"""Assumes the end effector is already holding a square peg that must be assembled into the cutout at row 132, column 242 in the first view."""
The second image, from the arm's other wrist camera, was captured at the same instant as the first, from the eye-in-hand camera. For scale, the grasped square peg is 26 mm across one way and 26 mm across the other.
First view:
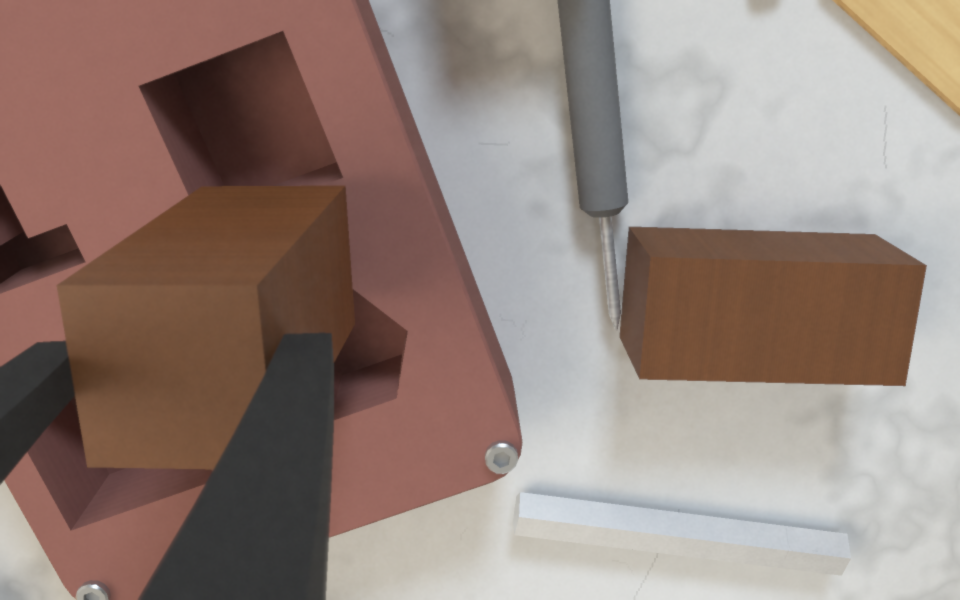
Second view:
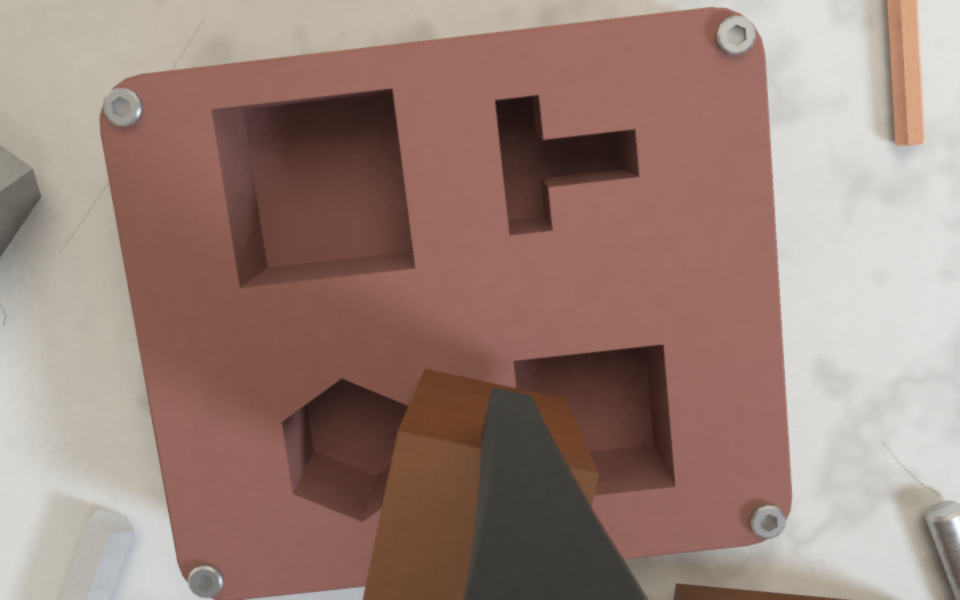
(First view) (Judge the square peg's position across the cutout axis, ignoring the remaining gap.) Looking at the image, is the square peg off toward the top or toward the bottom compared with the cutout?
It's off toward the bottom of the image.
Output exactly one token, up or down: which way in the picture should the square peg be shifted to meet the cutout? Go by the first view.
up
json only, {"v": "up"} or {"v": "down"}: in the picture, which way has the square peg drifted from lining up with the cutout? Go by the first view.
{"v": "down"}
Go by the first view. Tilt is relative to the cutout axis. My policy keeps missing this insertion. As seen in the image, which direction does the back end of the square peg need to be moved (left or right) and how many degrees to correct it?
Right, 6 degrees
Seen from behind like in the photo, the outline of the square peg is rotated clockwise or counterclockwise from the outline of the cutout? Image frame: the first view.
clockwise
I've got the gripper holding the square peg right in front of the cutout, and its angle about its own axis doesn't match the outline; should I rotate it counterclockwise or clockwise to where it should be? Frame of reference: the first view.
Rotate it 19° counterclockwise.
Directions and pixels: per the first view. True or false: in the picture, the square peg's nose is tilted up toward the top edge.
True
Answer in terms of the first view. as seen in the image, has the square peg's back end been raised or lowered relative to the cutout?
it's been lowered.
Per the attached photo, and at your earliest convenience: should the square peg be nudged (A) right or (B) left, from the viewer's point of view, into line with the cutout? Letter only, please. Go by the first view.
B
